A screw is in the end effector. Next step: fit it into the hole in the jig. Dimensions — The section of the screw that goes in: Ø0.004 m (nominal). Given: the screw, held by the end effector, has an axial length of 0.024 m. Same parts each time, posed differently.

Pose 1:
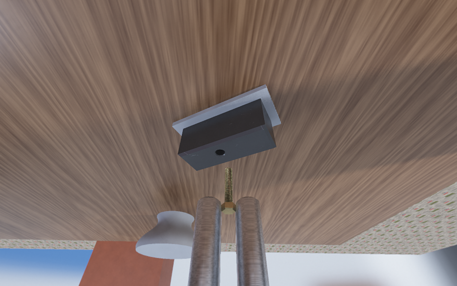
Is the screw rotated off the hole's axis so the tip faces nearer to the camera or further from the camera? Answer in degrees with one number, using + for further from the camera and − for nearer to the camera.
3.3
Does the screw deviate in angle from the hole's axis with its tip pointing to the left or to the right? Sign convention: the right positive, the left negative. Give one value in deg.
0.0
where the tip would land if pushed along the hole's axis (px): (228, 153)
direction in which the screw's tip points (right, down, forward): [0.00, -0.71, 0.70]

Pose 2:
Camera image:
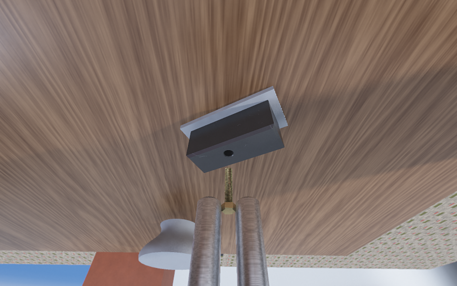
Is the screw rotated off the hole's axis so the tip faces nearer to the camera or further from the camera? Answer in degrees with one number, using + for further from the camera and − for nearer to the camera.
0.0
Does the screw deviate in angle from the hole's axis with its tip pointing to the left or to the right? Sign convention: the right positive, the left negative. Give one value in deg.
0.0
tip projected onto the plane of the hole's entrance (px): (228, 153)
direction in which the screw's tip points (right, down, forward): [0.00, -0.71, 0.70]

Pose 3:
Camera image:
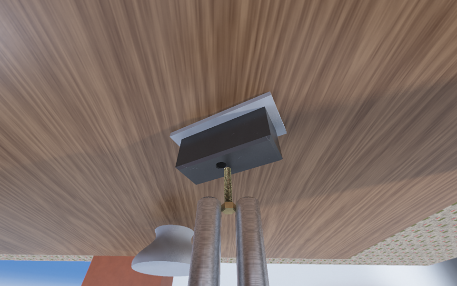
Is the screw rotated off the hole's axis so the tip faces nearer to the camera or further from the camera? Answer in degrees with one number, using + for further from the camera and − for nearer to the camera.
0.1
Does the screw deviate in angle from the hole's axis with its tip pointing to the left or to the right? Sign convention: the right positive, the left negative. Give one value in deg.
-1.8
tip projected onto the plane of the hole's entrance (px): (227, 168)
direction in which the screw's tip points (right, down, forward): [-0.03, -0.72, 0.69]

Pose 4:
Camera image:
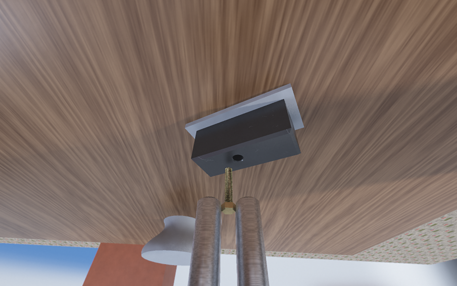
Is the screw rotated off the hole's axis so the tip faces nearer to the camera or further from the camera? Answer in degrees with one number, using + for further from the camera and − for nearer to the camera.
2.8
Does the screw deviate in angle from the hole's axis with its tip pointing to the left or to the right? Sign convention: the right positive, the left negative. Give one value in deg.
-1.9
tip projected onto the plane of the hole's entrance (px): (228, 165)
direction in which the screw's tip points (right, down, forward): [0.00, -0.71, 0.70]

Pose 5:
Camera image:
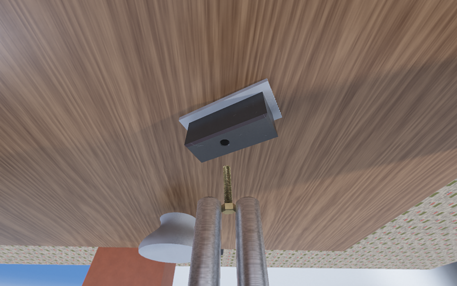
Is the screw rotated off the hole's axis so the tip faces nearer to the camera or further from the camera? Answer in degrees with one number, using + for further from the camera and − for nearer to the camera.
-6.6
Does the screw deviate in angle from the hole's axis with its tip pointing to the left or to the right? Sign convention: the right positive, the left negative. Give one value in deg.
-2.8
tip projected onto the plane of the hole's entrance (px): (226, 140)
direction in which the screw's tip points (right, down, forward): [-0.05, -0.79, 0.61]

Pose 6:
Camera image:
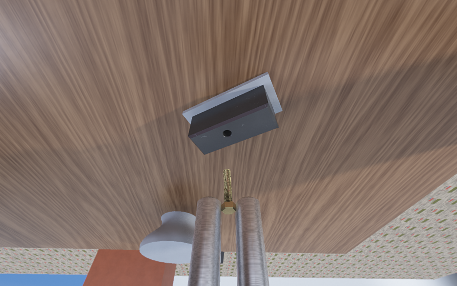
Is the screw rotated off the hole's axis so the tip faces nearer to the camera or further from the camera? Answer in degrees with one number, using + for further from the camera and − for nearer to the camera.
1.6
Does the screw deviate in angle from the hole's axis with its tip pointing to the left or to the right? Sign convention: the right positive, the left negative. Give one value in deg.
-2.6
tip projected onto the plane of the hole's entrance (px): (227, 138)
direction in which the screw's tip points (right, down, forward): [-0.05, -0.67, 0.75]

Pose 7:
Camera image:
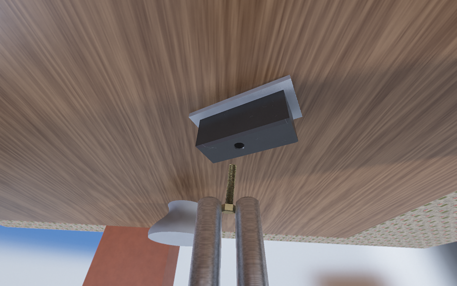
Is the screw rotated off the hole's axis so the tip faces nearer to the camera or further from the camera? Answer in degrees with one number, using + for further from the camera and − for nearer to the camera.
-6.1
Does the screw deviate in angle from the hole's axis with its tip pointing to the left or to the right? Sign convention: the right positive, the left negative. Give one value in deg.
3.8
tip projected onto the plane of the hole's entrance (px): (233, 145)
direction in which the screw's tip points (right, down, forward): [0.10, -0.85, 0.52]

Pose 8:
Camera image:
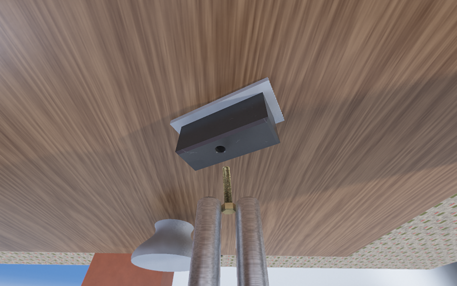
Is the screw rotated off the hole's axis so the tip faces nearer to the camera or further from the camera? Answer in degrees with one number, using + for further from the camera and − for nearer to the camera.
-4.1
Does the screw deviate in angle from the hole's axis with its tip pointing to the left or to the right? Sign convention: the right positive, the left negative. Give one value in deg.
-3.8
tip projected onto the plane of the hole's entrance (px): (226, 156)
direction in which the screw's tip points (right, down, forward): [-0.06, -0.76, 0.64]
